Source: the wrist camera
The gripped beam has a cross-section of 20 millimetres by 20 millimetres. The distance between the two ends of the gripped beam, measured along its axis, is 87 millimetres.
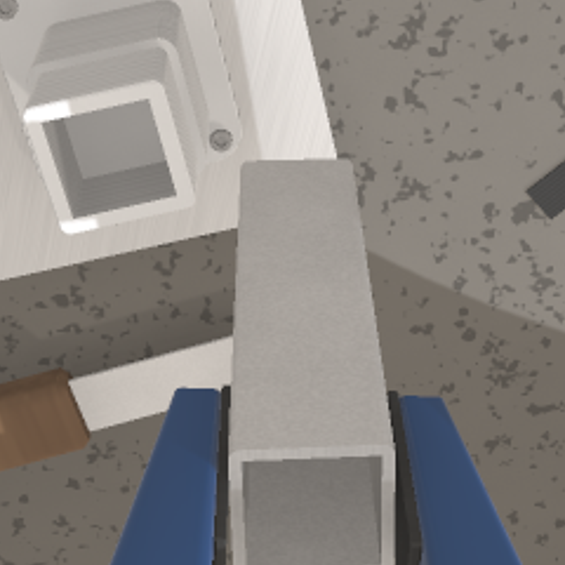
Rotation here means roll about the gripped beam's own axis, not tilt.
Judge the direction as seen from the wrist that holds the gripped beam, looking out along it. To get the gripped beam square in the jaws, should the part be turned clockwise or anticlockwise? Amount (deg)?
5.0 degrees clockwise

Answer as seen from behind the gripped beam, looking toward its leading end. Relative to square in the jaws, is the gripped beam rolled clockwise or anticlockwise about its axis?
Anticlockwise

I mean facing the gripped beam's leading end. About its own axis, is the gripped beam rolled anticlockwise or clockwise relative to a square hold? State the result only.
Clockwise
